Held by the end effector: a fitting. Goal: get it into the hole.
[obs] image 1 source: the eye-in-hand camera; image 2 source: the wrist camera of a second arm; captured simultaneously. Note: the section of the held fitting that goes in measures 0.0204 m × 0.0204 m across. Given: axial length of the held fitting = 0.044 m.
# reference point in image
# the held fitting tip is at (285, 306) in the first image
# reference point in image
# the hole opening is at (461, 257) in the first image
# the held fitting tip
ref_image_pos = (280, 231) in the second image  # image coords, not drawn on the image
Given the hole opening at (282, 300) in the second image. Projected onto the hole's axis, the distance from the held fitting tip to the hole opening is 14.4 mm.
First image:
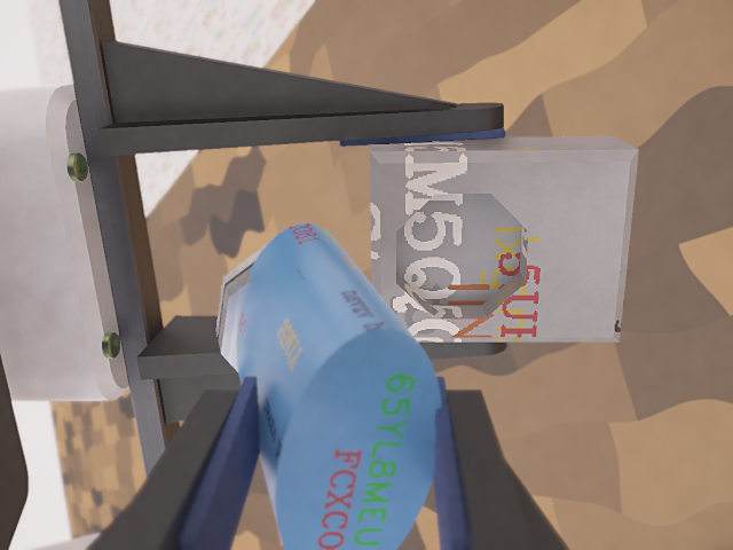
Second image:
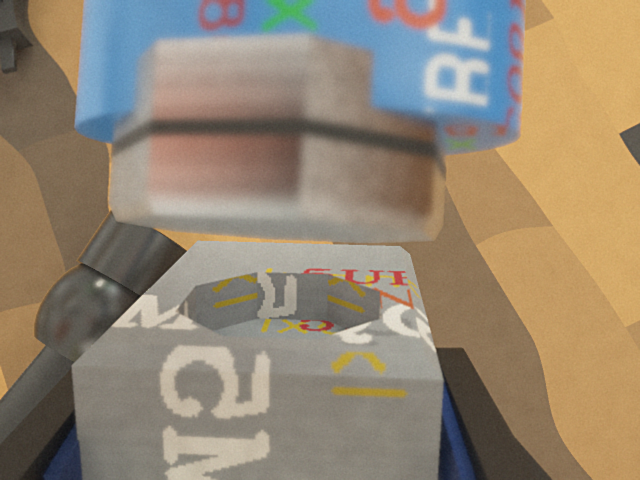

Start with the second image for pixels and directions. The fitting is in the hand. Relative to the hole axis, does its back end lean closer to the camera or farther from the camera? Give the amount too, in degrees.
16.9° farther
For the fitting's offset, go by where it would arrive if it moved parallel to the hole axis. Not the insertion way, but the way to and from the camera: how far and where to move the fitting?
28 mm farther from the camera
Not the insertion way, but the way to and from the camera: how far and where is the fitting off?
28 mm too close to the camera
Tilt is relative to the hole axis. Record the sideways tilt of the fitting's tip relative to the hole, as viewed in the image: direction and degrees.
Left, 3.2°
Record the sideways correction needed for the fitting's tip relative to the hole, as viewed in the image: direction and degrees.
Right, 3.2°
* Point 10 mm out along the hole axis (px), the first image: (466, 277)
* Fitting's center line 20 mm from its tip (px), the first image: (312, 363)
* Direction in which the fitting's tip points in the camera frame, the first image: [-0.27, -0.33, 0.91]
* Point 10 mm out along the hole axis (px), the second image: (282, 212)
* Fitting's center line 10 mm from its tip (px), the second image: (289, 81)
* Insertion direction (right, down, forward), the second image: [-0.01, 0.97, 0.24]
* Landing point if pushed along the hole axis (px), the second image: (281, 429)
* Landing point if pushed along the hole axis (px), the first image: (296, 276)
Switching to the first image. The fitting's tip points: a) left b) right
a
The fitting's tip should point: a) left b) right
b
